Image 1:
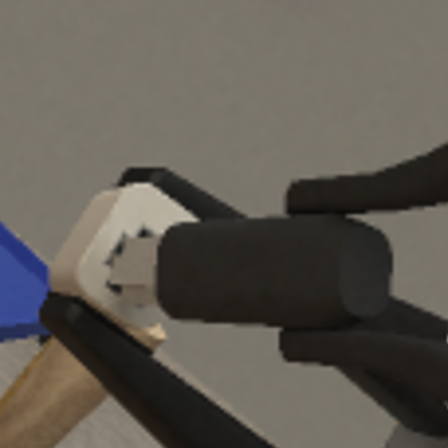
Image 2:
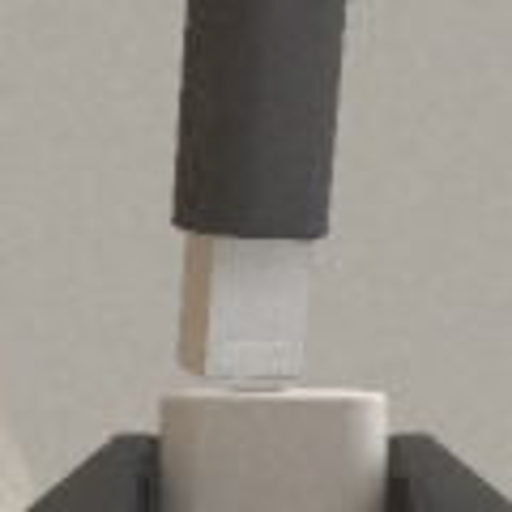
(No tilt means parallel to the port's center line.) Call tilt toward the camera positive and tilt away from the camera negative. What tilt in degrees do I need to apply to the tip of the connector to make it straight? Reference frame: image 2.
+10°

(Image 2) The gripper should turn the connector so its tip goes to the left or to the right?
So the tip goes to the right.

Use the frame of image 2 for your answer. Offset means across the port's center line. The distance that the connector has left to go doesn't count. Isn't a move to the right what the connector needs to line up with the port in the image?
Yes
